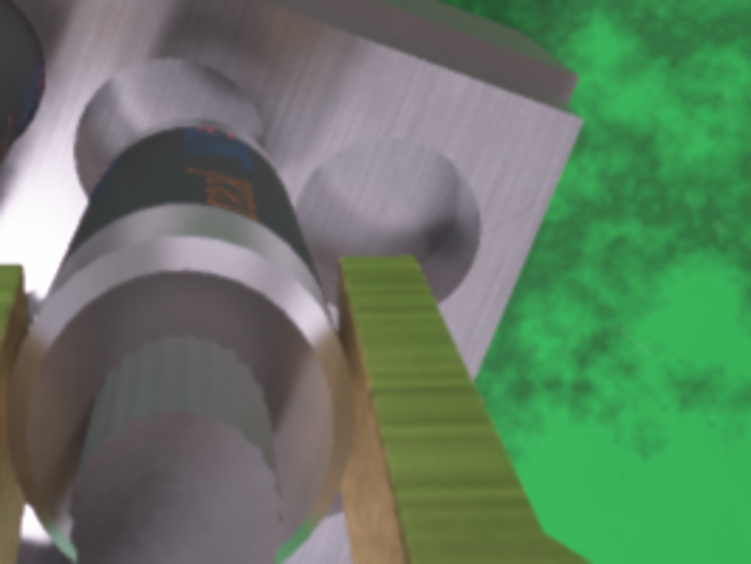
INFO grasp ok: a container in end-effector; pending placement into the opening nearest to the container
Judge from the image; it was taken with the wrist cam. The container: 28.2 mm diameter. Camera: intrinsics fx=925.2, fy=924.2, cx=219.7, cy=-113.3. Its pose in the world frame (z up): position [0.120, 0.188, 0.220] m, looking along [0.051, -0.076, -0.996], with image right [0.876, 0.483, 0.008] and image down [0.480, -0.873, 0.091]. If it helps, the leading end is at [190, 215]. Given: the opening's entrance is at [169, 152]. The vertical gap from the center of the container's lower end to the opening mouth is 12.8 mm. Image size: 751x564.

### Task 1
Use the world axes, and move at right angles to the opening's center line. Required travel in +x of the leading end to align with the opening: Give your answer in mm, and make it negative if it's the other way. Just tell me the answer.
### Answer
-5.2
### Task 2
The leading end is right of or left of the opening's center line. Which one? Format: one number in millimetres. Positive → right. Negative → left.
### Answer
4.0
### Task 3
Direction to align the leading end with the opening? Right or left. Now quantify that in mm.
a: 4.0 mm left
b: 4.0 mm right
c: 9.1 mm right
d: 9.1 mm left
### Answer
a
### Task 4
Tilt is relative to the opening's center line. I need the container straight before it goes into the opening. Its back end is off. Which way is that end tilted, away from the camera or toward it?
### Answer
Toward the camera.
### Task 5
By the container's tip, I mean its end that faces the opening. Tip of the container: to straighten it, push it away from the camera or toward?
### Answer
Toward
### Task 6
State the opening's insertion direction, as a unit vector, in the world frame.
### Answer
[0.00, 0.00, -1.00]
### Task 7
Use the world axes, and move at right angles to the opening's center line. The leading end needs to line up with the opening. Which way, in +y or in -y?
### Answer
+y
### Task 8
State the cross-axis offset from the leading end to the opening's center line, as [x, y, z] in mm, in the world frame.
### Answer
[-5.2, 2.1, 0.0]
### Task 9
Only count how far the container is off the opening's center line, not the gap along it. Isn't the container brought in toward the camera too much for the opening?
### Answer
No
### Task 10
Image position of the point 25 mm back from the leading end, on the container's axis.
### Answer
[187, 276]
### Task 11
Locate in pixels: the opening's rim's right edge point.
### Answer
[265, 160]
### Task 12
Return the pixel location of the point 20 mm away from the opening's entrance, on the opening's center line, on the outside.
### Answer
[162, 208]
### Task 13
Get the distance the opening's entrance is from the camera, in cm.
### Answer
15.0 cm
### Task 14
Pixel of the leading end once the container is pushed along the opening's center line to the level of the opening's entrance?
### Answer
[192, 179]
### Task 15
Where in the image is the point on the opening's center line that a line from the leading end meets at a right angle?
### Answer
[165, 186]
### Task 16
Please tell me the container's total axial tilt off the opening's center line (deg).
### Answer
9.4 degrees
